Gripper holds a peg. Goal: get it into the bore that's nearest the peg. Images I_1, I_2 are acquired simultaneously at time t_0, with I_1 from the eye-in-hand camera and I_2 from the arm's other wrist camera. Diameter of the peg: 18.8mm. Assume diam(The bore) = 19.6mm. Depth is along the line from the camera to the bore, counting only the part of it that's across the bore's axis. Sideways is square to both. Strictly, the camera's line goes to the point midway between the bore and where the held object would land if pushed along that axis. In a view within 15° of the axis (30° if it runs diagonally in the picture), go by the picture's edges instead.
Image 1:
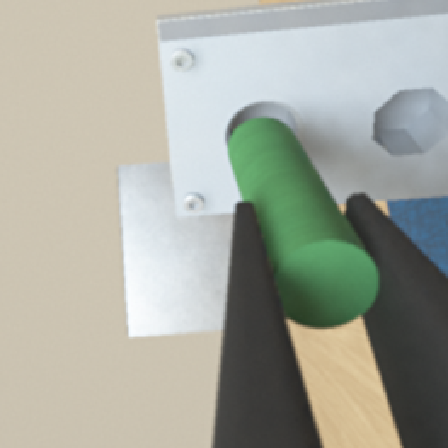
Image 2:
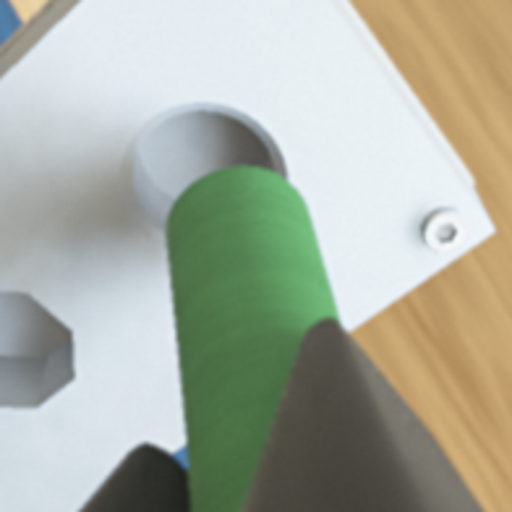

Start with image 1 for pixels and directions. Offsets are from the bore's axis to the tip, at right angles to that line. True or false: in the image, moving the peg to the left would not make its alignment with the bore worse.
False

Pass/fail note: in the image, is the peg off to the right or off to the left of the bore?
Off to the left

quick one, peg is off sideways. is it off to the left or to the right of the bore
to the left

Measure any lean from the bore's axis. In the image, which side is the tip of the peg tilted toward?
Left

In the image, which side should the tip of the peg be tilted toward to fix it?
Right

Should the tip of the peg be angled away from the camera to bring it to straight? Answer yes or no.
no

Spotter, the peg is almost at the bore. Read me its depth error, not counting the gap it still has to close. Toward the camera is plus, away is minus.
+3.9 mm

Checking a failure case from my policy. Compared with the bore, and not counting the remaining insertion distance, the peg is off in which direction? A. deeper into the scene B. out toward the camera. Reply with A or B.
B
